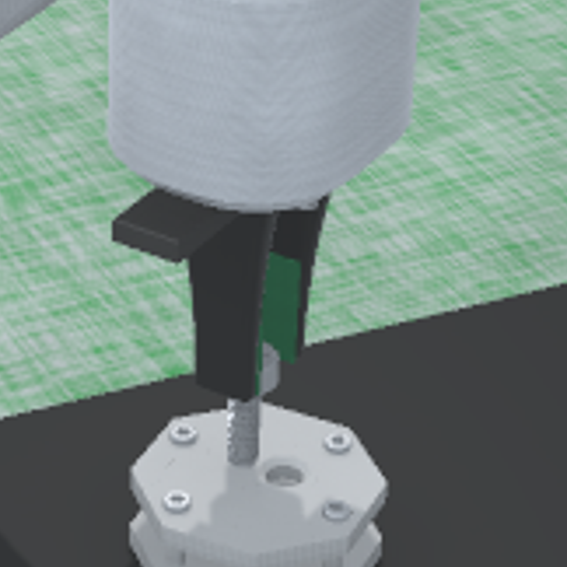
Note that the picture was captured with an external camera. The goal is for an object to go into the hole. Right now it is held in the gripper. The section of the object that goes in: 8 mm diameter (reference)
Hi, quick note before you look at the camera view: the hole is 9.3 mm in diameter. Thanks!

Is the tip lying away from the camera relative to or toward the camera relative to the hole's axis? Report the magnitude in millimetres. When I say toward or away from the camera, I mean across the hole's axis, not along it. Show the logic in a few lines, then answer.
Tip at x=242, y=459, hole at x=284, y=471
Gap along the axis ≈ 1.8 mm
Pushed straight in, it lands at x=242, y=464
Its miss has a component of 3.9 px away from the camera
Scale that way ≈ 2.39 px/mm
Offset = 3.9 / 2.39 = 1.6 mm
So: 1.6 mm away
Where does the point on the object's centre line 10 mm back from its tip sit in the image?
x=243, y=426
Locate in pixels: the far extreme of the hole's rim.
x=285, y=460
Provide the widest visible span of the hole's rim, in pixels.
38
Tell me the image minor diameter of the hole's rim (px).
22
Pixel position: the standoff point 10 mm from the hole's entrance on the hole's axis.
x=286, y=438
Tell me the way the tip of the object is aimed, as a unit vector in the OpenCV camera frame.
[-0.01, 0.81, 0.59]
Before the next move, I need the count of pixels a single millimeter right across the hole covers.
4.1
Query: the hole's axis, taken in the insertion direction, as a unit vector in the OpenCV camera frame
[-0.01, 0.82, 0.58]
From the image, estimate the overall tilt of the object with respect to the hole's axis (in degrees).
1
